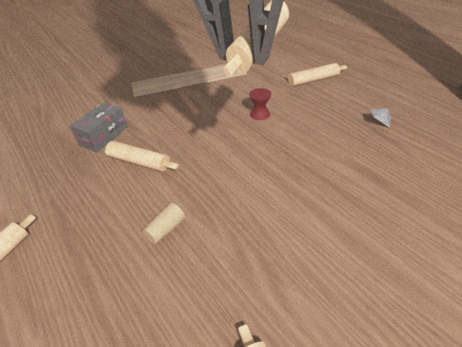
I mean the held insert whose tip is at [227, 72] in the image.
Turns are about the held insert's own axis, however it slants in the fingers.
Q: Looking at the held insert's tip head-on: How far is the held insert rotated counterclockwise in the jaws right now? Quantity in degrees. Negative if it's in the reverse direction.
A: 21
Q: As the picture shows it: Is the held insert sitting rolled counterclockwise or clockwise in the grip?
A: counterclockwise
